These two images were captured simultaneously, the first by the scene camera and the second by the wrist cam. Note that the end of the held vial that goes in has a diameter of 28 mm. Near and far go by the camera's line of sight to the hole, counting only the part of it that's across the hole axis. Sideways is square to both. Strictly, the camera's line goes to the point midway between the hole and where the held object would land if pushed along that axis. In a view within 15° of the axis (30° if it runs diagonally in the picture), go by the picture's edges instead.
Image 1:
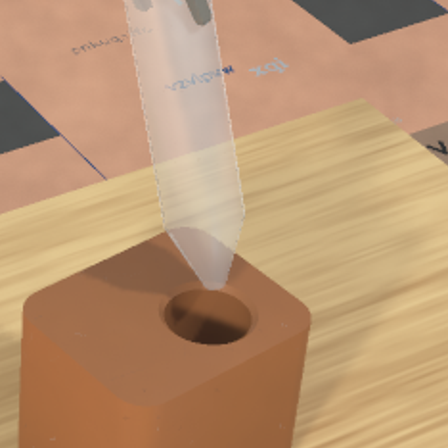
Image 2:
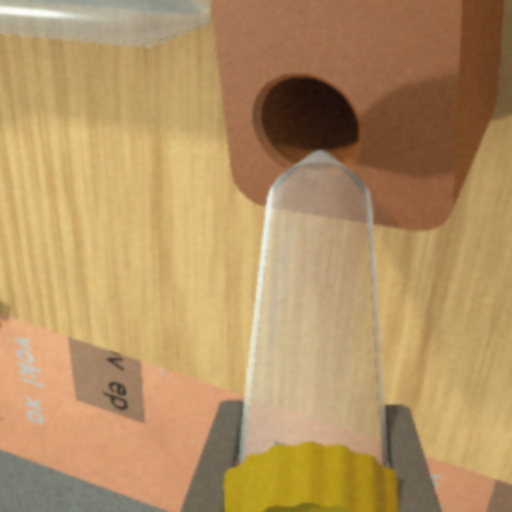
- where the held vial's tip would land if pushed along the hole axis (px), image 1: [214, 296]
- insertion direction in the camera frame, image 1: [0.01, 0.78, 0.62]
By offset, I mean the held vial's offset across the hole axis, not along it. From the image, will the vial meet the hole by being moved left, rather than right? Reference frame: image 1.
Yes
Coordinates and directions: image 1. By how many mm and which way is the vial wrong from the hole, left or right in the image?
1.4 mm right
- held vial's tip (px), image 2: [320, 161]
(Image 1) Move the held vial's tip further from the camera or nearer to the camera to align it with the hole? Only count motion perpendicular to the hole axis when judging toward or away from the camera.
nearer
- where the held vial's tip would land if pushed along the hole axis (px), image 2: [325, 153]
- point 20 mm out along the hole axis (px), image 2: [281, 162]
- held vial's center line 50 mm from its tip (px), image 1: [193, 153]
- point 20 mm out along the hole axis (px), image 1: [213, 267]
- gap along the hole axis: 4.8 mm
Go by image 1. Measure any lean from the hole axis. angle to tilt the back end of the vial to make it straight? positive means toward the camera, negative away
+12°
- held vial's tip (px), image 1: [215, 285]
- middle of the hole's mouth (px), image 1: [208, 312]
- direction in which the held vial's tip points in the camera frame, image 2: [0.03, -0.56, 0.83]
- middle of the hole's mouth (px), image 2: [306, 127]
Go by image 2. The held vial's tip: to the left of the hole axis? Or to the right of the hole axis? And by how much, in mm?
right, 8.7 mm
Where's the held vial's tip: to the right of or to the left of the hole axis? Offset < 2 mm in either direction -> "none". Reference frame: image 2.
right
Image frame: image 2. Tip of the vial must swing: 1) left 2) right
2
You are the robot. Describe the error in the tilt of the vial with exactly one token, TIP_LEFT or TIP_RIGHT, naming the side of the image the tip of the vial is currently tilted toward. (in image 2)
TIP_LEFT
